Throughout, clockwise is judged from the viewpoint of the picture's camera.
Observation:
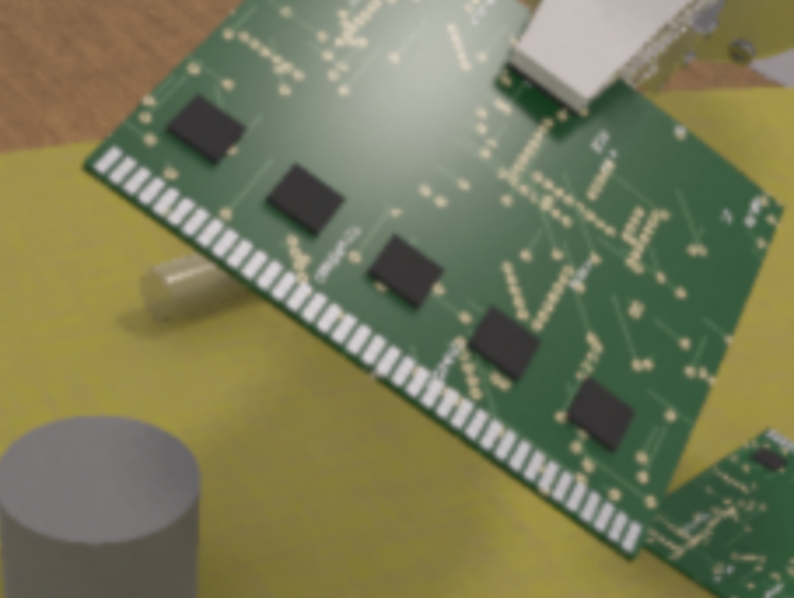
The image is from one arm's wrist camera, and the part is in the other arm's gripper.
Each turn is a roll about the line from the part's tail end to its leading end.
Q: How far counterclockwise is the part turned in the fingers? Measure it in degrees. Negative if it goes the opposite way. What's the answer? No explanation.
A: -3.7
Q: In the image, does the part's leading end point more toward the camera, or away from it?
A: toward
